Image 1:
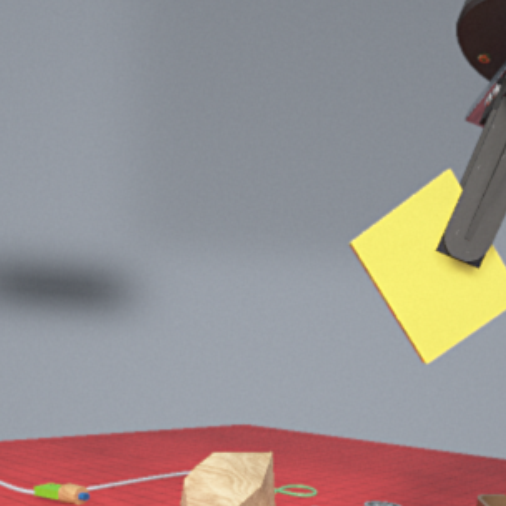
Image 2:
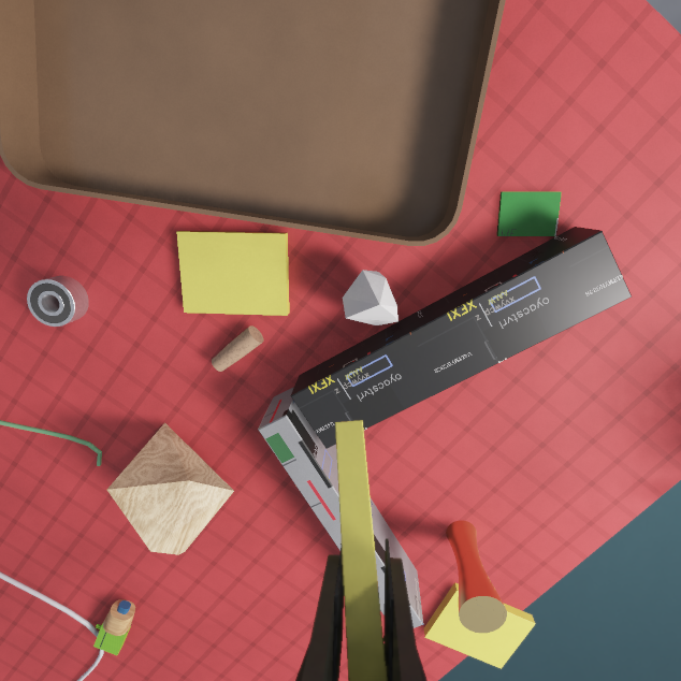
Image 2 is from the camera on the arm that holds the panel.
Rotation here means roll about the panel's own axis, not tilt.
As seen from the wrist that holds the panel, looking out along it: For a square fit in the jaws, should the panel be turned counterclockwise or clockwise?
Clockwise
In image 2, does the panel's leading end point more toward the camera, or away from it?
Away
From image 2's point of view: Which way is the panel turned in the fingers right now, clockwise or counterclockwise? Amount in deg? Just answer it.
7.0 deg counterclockwise
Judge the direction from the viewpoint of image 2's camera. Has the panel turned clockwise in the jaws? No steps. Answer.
No
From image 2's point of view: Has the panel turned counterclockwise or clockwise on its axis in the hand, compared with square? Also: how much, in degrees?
7.0 deg counterclockwise
